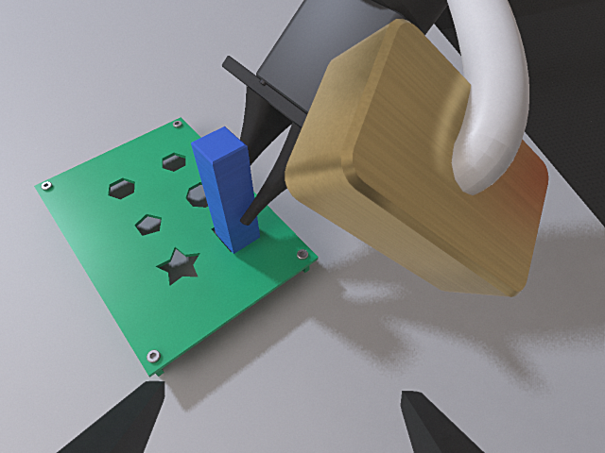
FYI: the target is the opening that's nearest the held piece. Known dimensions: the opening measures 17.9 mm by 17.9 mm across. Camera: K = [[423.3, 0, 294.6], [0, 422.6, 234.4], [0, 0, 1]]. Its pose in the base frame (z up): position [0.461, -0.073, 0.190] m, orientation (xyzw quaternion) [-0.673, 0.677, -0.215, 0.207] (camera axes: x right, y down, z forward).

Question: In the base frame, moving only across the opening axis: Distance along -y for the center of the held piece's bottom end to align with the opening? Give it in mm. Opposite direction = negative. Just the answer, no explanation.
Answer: -1.6

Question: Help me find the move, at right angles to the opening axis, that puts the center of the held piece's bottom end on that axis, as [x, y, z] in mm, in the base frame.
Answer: [3.5, 1.6, 0.0]

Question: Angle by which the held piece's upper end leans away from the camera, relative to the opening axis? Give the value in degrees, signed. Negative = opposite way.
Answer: 2

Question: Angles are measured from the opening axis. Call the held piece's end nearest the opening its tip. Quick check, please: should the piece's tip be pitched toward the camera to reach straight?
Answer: No

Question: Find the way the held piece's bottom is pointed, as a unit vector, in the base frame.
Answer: [-0.04, -0.03, -1.00]

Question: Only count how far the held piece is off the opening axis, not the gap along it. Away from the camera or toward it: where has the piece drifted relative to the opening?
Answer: Toward it

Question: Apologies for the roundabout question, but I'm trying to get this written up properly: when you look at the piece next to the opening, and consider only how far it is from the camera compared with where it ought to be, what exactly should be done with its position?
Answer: Move it farther from the camera

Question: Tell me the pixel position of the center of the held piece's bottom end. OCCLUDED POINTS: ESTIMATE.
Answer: [238, 236]

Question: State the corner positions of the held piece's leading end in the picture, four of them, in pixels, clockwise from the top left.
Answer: [218, 234], [241, 220], [258, 237], [234, 253]

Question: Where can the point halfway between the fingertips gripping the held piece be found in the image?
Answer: [231, 210]

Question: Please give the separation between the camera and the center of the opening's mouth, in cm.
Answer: 21.6 cm

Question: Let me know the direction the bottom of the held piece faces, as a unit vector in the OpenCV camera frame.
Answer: [0.02, 0.60, 0.80]

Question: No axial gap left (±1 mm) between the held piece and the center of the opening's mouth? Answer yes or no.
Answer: Yes

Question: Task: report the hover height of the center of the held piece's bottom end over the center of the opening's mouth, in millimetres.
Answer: 0.5

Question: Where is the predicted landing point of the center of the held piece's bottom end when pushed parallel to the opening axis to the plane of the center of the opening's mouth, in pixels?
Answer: [238, 237]

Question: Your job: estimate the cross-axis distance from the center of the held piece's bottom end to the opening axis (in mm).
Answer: 3.9
